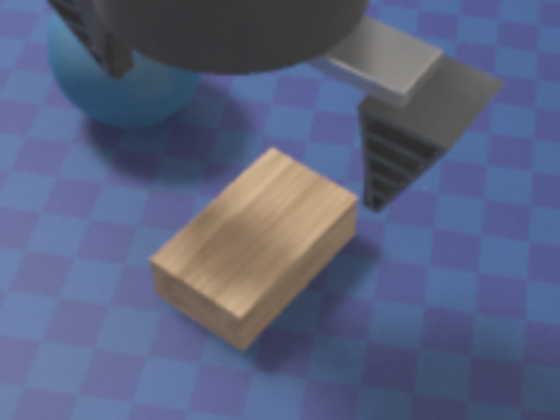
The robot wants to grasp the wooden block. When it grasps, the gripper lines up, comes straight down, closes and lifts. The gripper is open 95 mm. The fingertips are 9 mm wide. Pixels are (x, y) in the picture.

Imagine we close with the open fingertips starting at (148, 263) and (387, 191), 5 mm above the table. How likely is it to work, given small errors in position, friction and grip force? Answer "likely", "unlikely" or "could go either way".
unlikely
